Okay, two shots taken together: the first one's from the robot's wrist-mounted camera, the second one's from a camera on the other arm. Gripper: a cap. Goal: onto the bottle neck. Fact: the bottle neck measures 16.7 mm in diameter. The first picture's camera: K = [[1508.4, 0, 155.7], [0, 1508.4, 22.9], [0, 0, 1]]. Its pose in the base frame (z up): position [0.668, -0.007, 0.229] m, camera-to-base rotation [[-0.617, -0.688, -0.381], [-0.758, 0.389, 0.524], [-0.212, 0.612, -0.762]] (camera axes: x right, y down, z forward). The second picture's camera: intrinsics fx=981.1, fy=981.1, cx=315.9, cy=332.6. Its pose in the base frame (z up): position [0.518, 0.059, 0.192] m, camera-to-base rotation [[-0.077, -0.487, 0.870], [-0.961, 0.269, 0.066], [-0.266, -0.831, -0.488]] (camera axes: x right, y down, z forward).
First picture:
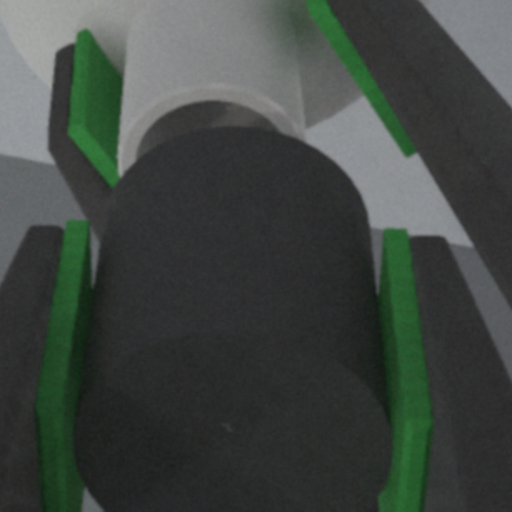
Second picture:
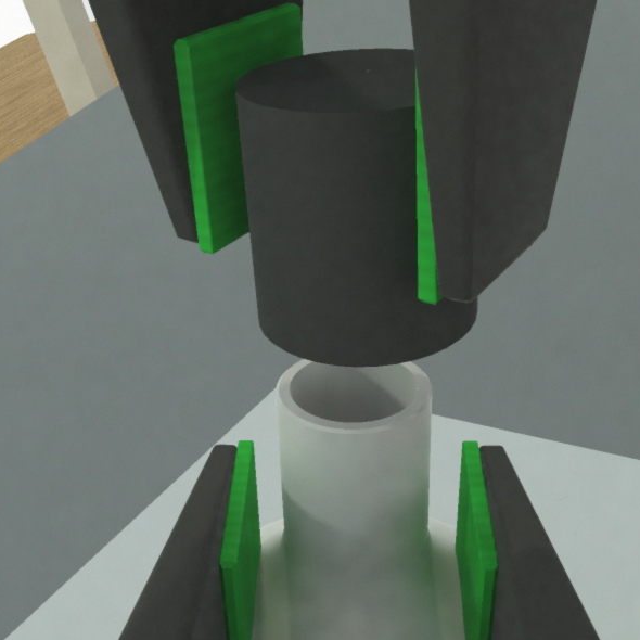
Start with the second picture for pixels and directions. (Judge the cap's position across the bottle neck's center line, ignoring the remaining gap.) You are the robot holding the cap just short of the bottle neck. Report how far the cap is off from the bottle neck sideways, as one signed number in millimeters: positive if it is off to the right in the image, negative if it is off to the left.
+1.5 mm

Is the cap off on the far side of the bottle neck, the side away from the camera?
No

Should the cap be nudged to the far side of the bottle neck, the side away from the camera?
Yes

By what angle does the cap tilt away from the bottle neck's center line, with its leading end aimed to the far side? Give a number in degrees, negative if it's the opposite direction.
-1
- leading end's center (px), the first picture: (235, 234)
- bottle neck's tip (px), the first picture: (212, 165)
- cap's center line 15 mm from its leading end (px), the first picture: (233, 362)
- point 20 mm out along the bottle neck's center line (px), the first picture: (214, 320)
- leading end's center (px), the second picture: (367, 312)
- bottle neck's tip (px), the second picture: (353, 386)
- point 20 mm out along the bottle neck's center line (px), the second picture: (350, 211)
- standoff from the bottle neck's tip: 9.4 mm
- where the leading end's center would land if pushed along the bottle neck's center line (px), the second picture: (367, 391)
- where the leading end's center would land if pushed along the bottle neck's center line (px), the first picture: (233, 166)
